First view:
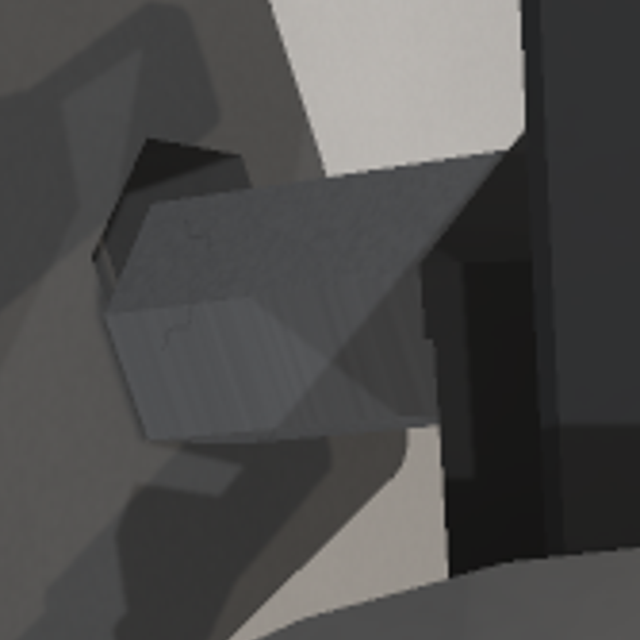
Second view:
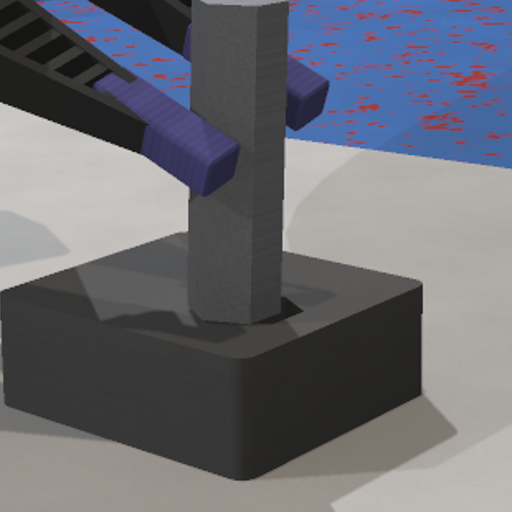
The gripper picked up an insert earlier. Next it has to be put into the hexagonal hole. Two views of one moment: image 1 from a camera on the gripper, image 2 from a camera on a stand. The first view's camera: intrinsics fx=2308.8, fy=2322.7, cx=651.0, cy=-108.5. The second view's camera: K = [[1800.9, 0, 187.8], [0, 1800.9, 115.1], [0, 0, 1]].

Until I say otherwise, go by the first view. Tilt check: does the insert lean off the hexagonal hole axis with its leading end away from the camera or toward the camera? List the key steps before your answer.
Leading end at (194, 325)
10 mm back along its center line: (311, 311)
If it were straight, that would be at (309, 315)
The difference has a component of 2.8 px away from the camera
At about 9.47 px/mm, that's 2.8 / 9.47 = 0.3 mm
Its back end leans asin(0.3 / 10) = 2° that way, so its leading end points toward the camera
Answer: toward
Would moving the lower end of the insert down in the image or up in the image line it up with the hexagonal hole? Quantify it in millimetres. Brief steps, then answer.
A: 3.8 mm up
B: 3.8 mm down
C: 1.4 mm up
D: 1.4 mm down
Leading end at (194, 325), hexagonal hole at (192, 269)
Gap along the axis ≈ 0.5 mm
Pushed straight in, it lands at (188, 325)
Its miss has a component of 55.7 px down in the image
Scale that way ≈ 14.77 px/mm
Offset = 55.7 / 14.77 = 3.8 mm
Answer: A
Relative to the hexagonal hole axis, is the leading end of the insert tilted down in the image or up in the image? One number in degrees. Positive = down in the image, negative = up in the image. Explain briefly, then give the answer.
Leading end at (194, 325)
10 mm back along its center line: (311, 311)
If it were straight, that would be at (309, 315)
The difference has a component of 3.9 px up in the image
At about 15.32 px/mm, that's 3.9 / 15.32 = 0.3 mm
Its back end leans asin(0.3 / 10) = 2° that way, so its leading end points down in the image
Answer: 2
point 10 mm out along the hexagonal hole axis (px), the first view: (306, 257)
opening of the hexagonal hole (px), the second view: (252, 309)
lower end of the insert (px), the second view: (233, 308)
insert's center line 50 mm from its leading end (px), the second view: (239, 49)
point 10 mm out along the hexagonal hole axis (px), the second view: (252, 258)
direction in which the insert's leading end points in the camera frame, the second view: [-0.01, 0.97, 0.22]
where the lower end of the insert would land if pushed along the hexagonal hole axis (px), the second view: (233, 311)
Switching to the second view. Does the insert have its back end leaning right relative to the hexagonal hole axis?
yes
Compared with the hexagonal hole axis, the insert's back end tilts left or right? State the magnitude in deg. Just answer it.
right, 2 degrees
